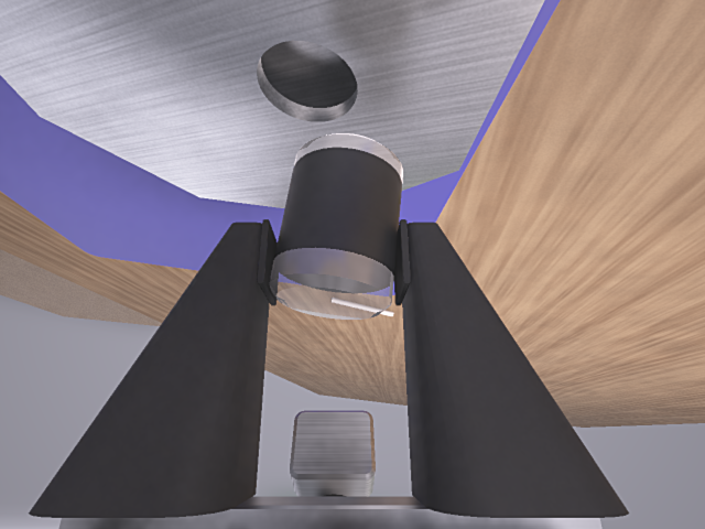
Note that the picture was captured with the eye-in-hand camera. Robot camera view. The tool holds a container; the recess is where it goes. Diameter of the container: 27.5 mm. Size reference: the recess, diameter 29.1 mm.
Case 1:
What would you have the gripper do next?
Move the container 15 mm to the left and 4 mm away from the viewer. Then guide it straight in.

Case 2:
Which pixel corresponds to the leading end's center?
(349, 164)

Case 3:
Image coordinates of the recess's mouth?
(307, 85)

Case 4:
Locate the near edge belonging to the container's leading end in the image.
(358, 135)

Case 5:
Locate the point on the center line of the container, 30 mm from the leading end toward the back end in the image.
(333, 273)

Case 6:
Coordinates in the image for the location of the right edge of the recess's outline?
(356, 97)

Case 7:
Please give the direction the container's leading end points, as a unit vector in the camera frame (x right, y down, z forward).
[0.13, -0.92, 0.37]

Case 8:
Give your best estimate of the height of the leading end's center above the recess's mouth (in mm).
27 mm

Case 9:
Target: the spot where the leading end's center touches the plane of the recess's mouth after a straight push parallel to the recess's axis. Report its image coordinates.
(361, 86)

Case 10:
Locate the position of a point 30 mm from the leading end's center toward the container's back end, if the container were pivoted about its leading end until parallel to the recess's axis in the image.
(333, 273)

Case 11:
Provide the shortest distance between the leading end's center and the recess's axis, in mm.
16 mm
